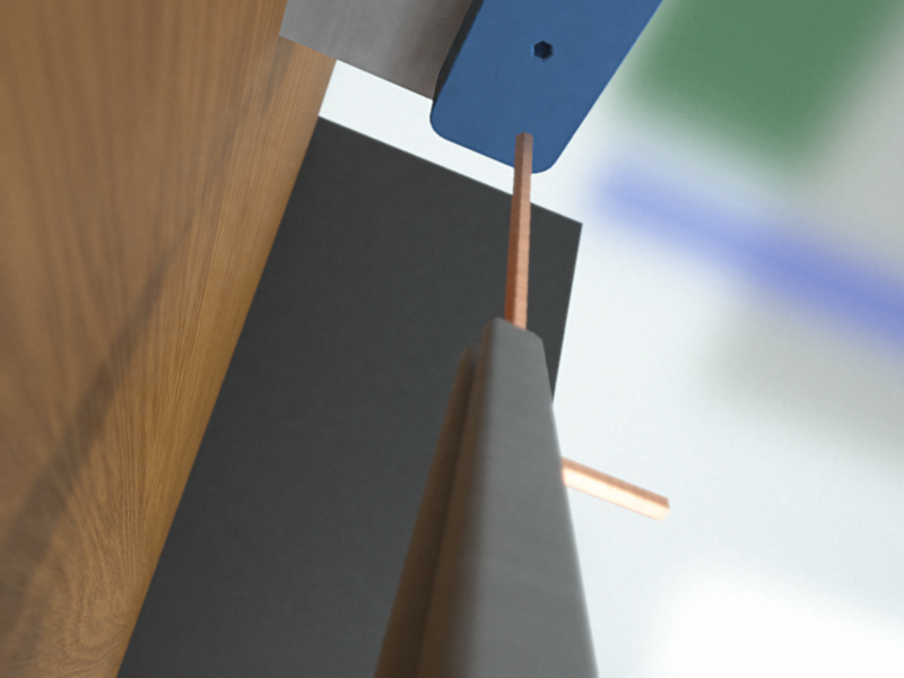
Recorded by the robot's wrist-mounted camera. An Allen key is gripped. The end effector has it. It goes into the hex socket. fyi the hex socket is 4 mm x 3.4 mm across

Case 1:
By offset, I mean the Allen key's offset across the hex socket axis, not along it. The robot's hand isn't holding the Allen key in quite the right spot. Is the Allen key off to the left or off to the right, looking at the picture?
It's off to the left.

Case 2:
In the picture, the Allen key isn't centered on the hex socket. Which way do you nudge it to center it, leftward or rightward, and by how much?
Rightward, 2 mm

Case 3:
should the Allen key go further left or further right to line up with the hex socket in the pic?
further right

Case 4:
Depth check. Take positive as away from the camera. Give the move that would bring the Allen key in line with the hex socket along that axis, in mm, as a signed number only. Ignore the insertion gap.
-2

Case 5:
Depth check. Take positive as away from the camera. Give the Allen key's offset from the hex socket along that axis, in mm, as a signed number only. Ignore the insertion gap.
+2

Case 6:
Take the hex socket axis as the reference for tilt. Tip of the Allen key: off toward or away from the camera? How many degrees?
Away, 1.9°
